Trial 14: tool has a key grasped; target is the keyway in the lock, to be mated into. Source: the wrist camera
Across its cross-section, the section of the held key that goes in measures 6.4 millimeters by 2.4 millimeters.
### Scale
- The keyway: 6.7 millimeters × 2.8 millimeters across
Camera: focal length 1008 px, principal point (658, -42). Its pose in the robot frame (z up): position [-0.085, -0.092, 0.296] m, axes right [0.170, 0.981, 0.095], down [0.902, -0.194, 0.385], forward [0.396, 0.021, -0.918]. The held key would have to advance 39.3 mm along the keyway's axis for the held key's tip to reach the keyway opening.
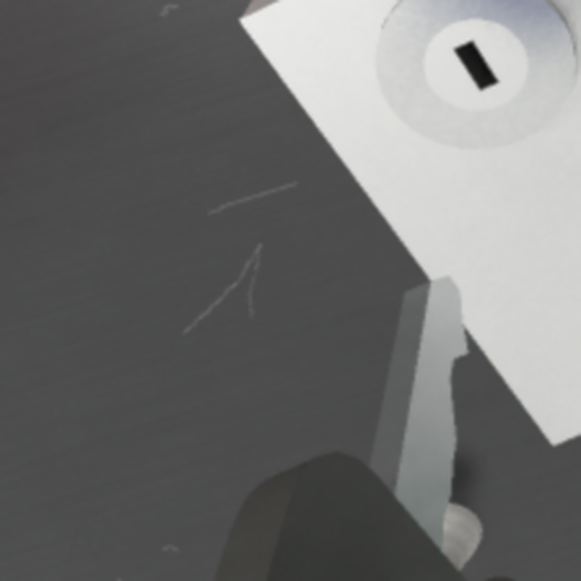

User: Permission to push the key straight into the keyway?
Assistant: Yes. It's lined up and straight, so push it straight in.

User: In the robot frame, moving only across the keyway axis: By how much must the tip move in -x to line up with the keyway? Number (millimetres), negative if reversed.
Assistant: 0

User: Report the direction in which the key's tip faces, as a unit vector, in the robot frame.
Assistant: [0.01, 0.00, -1.00]

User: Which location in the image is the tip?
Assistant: (442, 288)

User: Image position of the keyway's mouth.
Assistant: (476, 65)

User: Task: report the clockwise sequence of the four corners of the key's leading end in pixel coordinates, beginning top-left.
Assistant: (423, 286), (449, 275), (460, 290), (435, 302)

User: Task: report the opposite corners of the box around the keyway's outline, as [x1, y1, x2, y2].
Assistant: [452, 38, 500, 91]

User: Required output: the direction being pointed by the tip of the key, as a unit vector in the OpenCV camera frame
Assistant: [-0.09, -0.38, 0.92]

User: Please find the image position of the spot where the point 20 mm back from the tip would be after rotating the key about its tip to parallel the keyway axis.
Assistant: (411, 494)

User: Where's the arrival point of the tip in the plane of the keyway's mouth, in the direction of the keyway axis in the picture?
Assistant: (475, 65)
